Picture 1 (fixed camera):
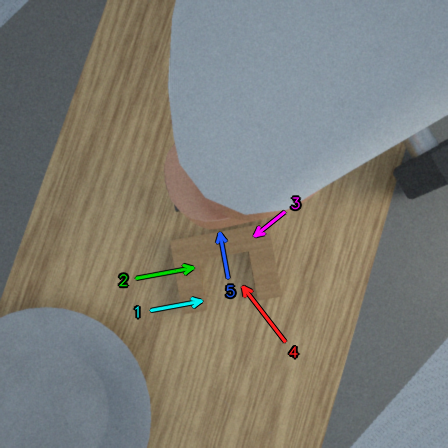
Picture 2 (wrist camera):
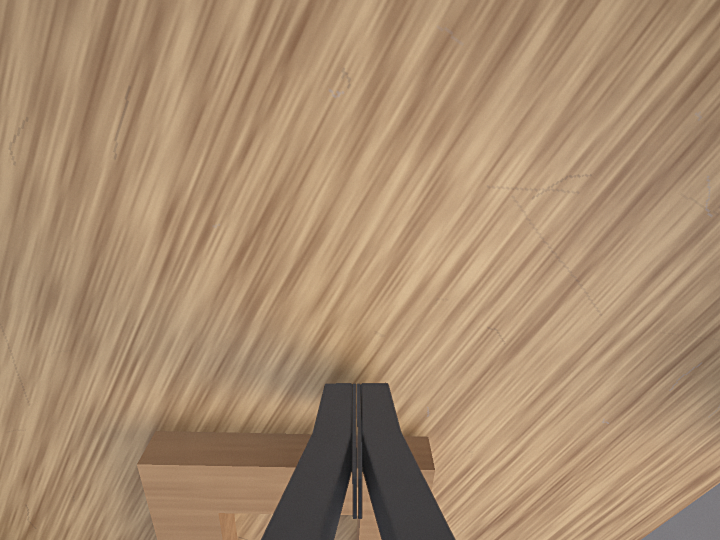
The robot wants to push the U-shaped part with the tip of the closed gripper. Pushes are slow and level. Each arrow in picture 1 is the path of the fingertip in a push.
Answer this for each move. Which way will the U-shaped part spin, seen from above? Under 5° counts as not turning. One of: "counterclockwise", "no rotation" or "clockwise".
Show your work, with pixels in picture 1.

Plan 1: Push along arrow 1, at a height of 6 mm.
Center of mass: (224, 261)
Path: (151, 310) to (200, 301)
Looking along the push, its line passes 33 mm right of the center of mass.
Pushing on the right turns it counterclockwise.
Answer: counterclockwise
